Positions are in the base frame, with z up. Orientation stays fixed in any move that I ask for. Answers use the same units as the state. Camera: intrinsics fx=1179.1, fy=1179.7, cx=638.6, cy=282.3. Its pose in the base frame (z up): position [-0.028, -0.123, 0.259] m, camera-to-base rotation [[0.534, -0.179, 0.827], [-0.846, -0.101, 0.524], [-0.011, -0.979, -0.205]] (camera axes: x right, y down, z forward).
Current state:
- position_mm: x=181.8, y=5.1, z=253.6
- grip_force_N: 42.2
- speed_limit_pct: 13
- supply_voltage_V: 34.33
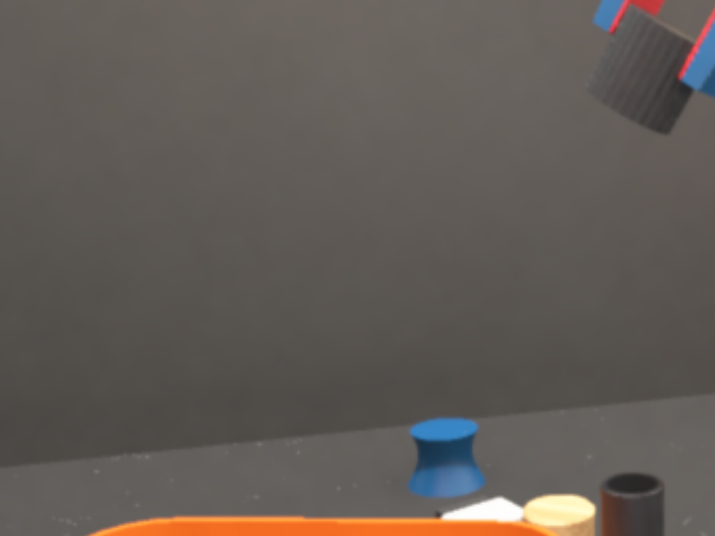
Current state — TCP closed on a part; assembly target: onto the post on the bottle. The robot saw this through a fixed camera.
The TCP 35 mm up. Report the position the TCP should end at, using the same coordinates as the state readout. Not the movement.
x=181.8, y=5.1, z=288.6
